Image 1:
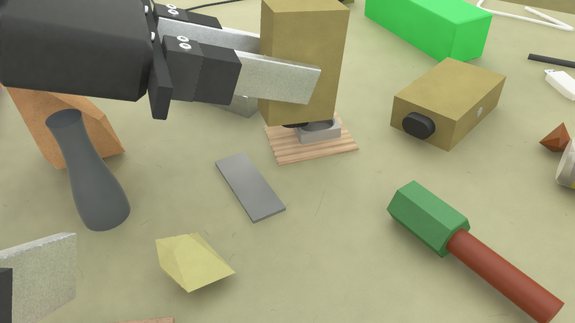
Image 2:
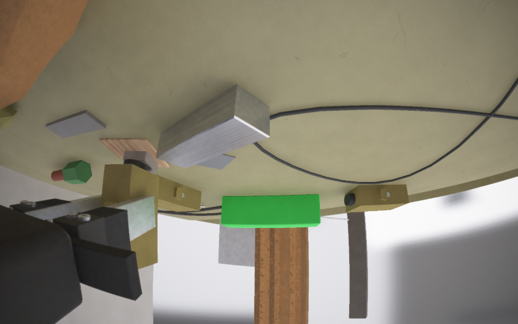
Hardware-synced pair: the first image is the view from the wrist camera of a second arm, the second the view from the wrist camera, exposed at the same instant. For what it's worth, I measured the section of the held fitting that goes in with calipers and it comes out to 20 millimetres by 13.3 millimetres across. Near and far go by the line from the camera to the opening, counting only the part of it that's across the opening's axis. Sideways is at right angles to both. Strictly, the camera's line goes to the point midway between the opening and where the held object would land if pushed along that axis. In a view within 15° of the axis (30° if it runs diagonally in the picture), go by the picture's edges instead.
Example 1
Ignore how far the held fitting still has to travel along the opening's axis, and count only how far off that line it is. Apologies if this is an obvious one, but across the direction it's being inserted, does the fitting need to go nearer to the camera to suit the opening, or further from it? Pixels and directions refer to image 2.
further
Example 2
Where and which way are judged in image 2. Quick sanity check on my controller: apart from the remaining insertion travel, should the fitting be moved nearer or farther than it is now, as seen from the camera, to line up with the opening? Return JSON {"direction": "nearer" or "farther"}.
{"direction": "farther"}
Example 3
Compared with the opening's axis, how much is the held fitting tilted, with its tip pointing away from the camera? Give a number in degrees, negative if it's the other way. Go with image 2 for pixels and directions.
-5
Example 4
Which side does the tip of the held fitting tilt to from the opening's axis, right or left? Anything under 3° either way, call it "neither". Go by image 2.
Left
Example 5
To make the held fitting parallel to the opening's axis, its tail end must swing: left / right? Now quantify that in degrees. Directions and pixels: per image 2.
Left, 5°
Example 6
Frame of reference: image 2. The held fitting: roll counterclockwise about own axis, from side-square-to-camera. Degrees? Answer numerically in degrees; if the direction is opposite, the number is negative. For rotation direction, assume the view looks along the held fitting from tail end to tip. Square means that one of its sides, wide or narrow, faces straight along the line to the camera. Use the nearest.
33
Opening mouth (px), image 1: (316, 122)
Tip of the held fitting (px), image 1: (293, 122)
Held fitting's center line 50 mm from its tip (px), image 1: (301, 48)
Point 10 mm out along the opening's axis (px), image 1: (316, 109)
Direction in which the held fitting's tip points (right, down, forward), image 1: [-0.07, 0.80, 0.60]
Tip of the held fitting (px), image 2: (134, 162)
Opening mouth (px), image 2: (140, 166)
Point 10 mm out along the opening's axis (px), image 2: (138, 178)
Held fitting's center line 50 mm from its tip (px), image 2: (130, 230)
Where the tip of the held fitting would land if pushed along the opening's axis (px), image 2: (135, 160)
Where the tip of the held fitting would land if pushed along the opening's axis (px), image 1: (294, 124)
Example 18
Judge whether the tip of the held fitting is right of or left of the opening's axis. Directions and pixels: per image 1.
Left
